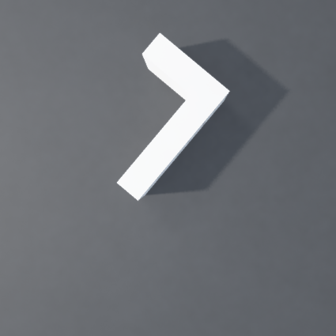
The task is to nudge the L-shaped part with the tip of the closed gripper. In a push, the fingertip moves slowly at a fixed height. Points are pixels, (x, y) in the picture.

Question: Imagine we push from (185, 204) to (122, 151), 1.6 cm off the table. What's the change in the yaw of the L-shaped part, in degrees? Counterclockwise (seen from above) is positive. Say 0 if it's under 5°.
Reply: -33
